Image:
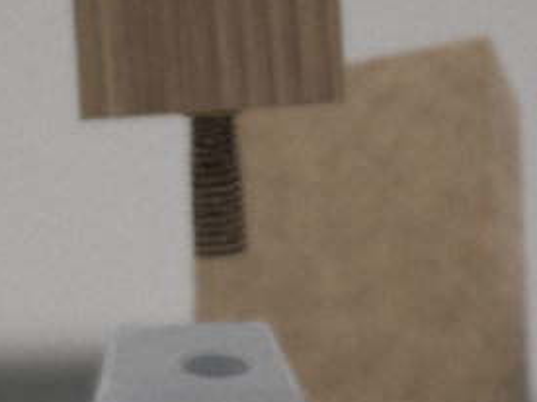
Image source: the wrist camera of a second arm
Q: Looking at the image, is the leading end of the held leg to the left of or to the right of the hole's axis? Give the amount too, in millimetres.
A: 0 mm
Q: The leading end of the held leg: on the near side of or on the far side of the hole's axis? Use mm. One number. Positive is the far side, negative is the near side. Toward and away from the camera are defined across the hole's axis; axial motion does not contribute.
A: 3
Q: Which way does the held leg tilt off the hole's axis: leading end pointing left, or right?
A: Right
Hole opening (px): (216, 362)
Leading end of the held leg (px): (221, 255)
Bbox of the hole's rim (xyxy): [181, 350, 250, 375]
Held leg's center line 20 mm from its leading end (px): (208, 49)
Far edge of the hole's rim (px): (216, 350)
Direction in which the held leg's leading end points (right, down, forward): [0.07, 0.97, 0.22]
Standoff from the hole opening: 10 mm
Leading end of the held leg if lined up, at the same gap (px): (216, 262)
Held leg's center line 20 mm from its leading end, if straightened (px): (223, 48)
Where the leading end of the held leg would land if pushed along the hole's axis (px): (220, 351)
